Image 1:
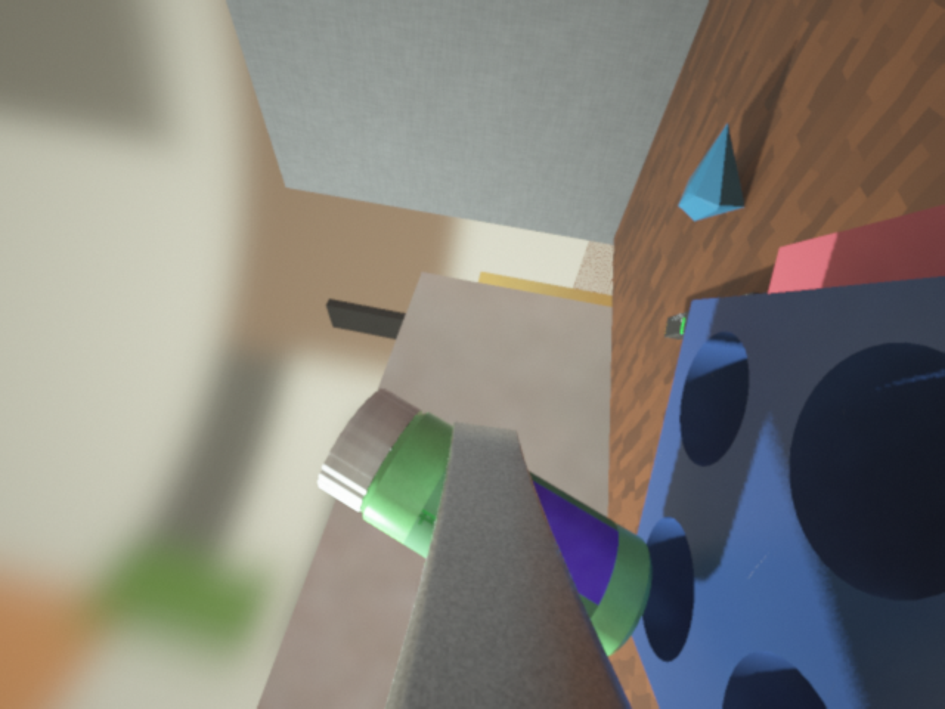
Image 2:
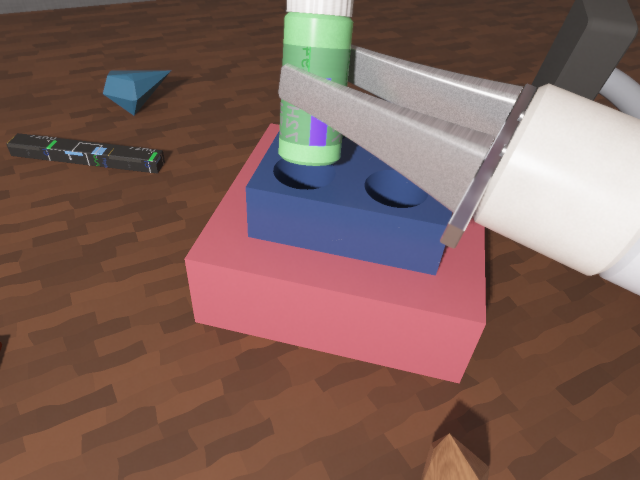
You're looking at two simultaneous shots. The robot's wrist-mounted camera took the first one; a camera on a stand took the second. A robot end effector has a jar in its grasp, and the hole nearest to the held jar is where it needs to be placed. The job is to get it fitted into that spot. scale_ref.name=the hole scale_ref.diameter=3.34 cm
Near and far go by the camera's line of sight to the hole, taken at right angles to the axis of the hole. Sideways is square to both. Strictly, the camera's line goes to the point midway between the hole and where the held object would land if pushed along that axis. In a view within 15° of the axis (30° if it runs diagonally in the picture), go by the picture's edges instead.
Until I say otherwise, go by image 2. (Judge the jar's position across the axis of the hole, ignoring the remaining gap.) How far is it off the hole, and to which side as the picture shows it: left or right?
2.1 mm to the right
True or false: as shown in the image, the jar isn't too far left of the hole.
True
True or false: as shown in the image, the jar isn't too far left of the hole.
True
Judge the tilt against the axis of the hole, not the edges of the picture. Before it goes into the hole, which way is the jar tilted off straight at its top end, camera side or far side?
Far side
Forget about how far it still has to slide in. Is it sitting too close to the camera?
Yes
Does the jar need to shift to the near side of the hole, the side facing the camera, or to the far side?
far
